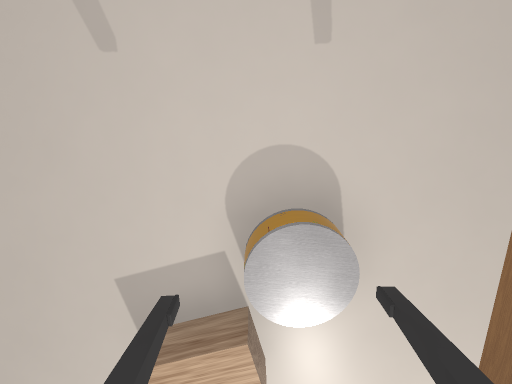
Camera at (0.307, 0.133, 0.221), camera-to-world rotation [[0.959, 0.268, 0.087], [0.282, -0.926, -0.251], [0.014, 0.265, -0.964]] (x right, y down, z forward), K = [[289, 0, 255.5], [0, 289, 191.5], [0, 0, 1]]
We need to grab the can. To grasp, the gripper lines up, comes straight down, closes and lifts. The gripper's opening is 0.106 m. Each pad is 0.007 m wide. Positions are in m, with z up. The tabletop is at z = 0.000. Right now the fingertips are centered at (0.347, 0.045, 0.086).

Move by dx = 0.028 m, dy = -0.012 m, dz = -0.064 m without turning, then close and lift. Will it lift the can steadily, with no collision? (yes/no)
yes
